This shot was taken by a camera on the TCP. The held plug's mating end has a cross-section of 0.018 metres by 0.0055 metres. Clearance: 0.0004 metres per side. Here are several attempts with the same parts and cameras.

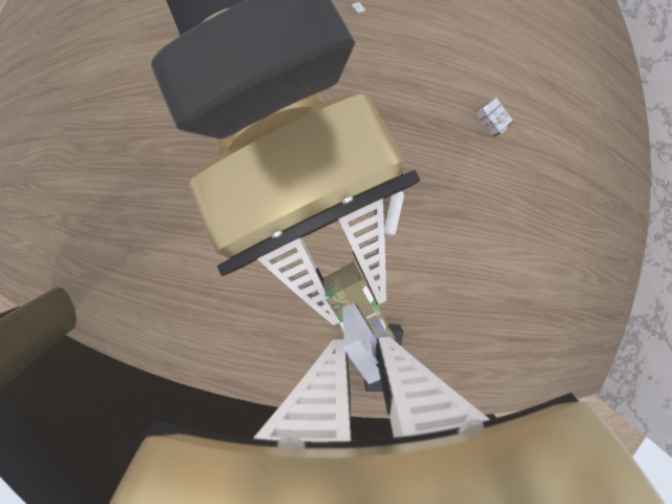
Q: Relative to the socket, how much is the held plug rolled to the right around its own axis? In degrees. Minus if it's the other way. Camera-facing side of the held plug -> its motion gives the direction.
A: -0.9
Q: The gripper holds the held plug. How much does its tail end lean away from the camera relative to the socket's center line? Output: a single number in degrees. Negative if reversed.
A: +1.1
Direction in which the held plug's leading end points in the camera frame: [-0.01, -0.30, 0.96]

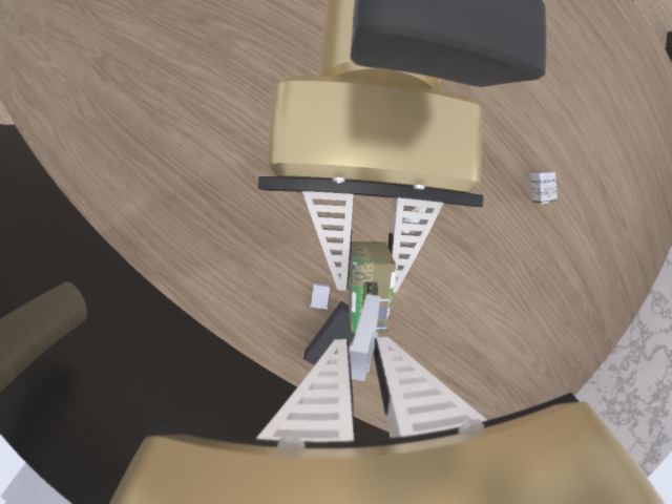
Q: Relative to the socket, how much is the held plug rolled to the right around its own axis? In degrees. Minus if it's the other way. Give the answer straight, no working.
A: +0.3
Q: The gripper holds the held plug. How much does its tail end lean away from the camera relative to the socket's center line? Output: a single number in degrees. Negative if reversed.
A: +10.6
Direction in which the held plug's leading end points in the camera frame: [0.26, -0.58, 0.77]

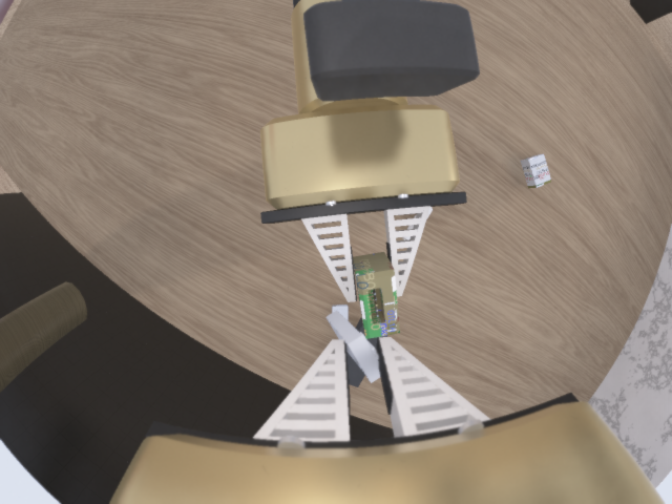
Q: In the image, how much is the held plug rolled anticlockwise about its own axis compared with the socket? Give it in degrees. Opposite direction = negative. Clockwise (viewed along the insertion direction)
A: +16.2
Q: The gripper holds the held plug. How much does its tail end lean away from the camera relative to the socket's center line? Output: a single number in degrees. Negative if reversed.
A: -5.7
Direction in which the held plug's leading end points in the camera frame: [-0.32, -0.13, 0.94]

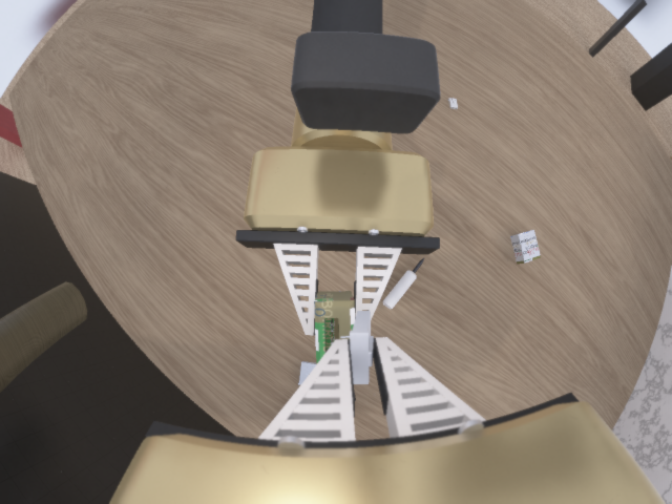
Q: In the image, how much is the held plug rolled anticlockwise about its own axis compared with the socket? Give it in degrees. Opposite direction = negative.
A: +0.8
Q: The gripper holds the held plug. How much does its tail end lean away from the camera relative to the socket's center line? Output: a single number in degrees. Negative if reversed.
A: +3.0
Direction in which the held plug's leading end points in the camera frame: [0.14, -0.09, 0.99]

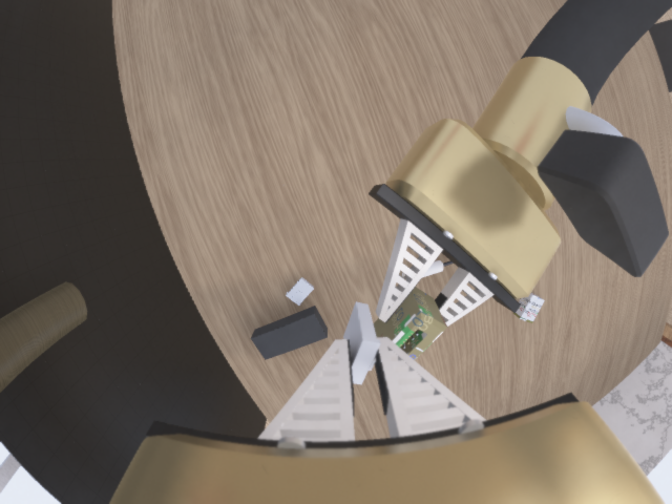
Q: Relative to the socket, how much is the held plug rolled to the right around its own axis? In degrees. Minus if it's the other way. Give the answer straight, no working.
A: -17.4
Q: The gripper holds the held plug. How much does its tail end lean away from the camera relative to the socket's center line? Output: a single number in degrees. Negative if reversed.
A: -1.6
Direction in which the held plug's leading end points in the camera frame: [-0.03, -0.32, 0.95]

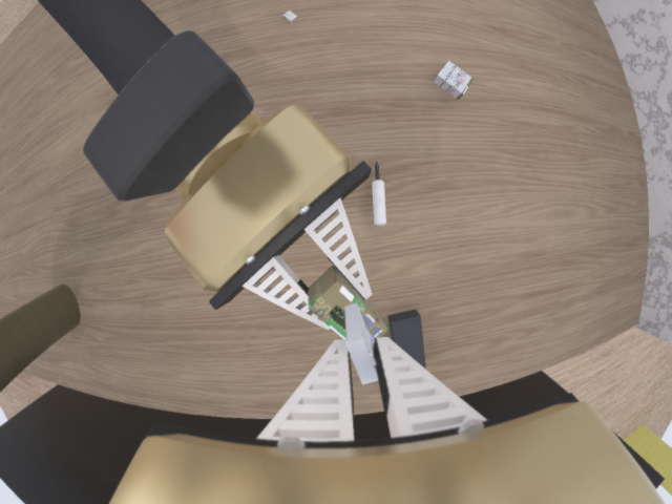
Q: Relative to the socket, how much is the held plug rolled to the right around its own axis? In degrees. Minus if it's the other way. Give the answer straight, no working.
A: +24.9
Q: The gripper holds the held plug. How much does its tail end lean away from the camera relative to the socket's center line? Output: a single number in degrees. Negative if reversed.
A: +3.0
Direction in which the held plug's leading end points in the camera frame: [-0.01, -0.30, 0.96]

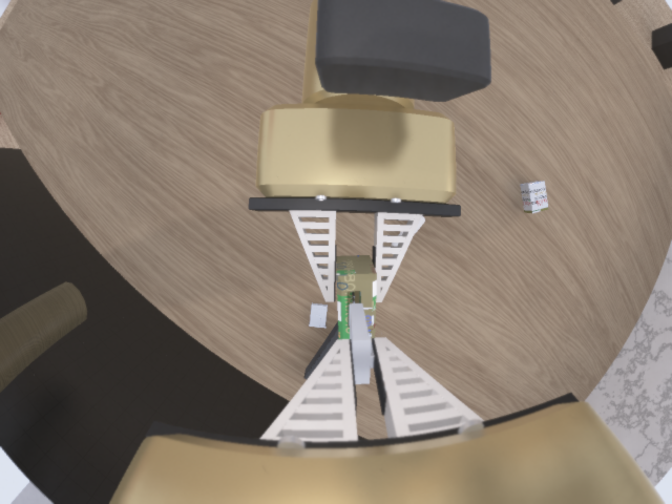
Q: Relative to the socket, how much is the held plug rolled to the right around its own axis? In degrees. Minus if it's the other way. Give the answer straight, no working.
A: 0.0
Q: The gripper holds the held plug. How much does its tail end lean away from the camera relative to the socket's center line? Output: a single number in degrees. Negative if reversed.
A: 0.0
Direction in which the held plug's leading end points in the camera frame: [-0.01, -0.30, 0.96]

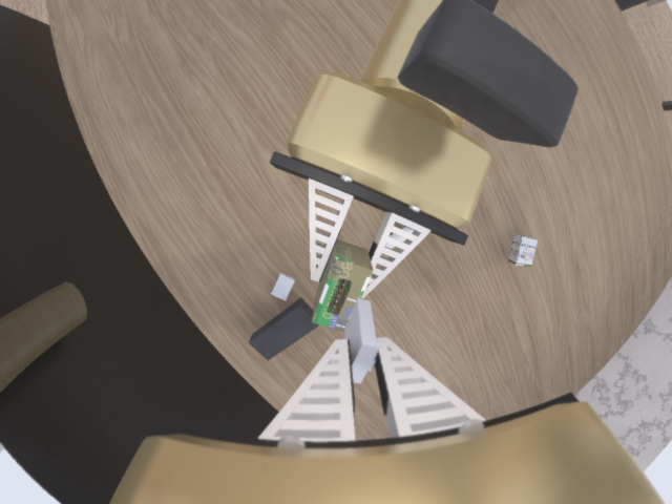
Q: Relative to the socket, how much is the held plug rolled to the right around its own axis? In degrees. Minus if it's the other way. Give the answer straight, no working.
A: -3.6
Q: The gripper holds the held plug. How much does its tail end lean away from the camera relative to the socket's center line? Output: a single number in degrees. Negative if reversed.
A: +4.8
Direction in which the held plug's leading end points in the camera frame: [0.00, -0.43, 0.90]
